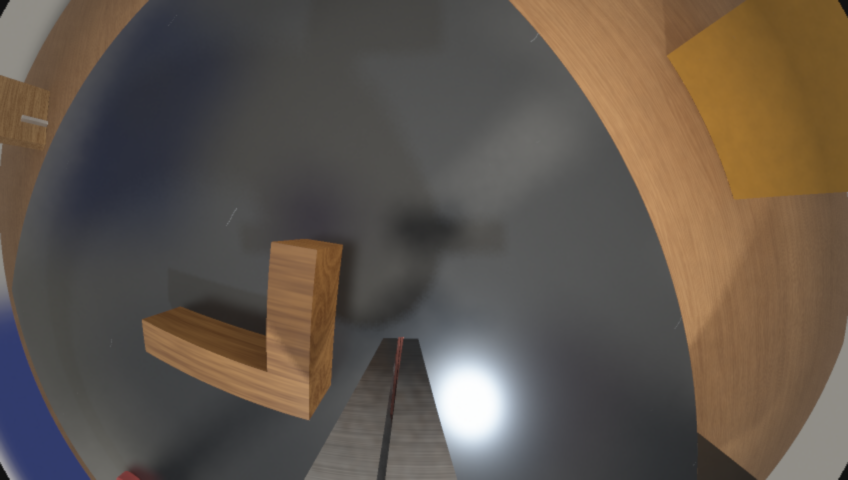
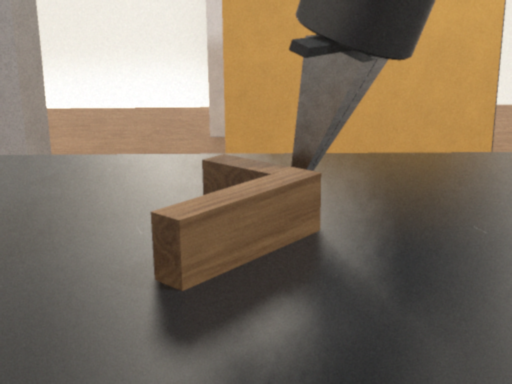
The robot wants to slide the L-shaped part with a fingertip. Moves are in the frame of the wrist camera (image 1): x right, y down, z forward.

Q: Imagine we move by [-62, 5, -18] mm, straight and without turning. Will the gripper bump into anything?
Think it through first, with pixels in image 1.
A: Path of the gripper's tip: [401, 344] to [238, 360]
Height above the table: 20 mm to 39 mm
After 28 mm, a finger hits the L-shaped part at [309, 347].
Answer: Yes.

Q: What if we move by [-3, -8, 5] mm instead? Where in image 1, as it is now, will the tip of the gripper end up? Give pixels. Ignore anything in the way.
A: [395, 320]

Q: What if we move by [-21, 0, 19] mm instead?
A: [358, 328]

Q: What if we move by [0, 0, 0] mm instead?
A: [401, 343]

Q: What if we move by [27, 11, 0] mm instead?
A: [470, 368]

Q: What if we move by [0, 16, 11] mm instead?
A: [404, 370]

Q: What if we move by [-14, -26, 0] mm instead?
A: [364, 278]
